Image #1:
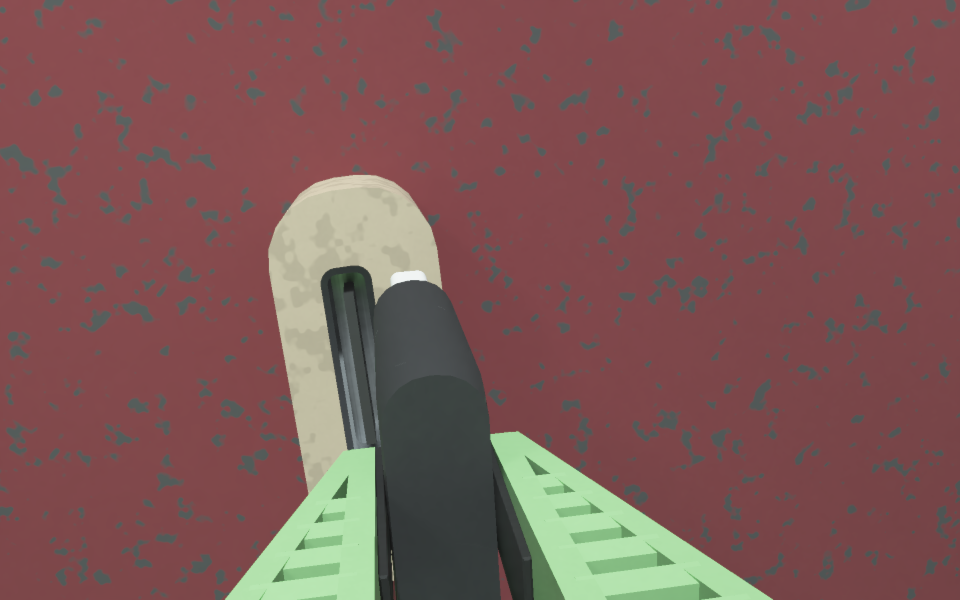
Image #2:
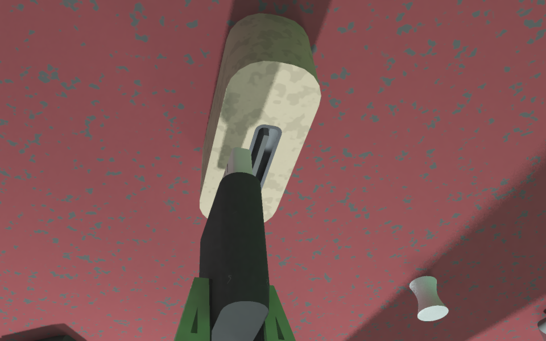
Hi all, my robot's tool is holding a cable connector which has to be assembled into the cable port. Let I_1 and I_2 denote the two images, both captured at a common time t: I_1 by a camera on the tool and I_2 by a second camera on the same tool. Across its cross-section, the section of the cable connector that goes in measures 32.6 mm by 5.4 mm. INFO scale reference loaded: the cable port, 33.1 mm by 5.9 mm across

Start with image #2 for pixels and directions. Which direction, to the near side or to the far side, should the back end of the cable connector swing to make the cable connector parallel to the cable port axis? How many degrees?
Far side, 1°
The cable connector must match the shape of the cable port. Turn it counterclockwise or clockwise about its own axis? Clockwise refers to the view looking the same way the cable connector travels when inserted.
Counterclockwise
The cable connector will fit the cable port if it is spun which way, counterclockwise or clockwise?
counterclockwise
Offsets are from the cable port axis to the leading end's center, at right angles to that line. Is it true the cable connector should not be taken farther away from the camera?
No
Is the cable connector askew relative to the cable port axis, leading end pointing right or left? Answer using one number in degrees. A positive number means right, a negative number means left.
-1
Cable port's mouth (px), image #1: (360, 372)
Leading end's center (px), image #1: (416, 374)
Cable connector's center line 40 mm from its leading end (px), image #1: (437, 492)
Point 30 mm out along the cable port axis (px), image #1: (361, 441)
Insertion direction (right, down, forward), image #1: [-0.14, -0.22, 0.96]
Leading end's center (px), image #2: (228, 187)
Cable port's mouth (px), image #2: (256, 168)
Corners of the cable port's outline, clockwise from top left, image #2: (259, 126), (279, 129), (253, 203), (236, 201)
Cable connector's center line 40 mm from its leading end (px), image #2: (230, 307)
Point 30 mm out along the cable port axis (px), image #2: (260, 245)
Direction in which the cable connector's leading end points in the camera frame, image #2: [-0.08, -0.69, 0.71]
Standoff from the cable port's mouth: 9.1 mm
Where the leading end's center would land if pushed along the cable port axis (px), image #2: (228, 166)
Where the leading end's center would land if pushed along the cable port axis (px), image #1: (412, 357)
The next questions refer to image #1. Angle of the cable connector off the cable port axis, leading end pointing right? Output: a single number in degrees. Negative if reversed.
1
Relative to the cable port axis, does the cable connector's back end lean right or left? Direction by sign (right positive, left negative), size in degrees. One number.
-1
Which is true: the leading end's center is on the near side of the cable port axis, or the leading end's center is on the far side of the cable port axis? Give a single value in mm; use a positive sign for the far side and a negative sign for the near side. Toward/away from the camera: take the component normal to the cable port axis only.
-1.3
